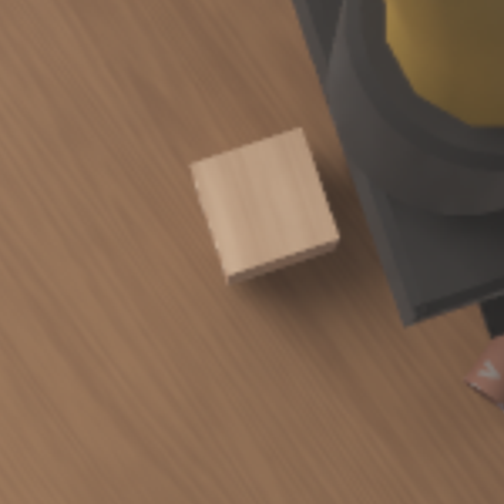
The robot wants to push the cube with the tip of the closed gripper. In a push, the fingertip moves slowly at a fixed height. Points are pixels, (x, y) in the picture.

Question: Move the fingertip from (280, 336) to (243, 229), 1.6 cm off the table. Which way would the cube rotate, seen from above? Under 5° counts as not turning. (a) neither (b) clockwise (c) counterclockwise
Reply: b
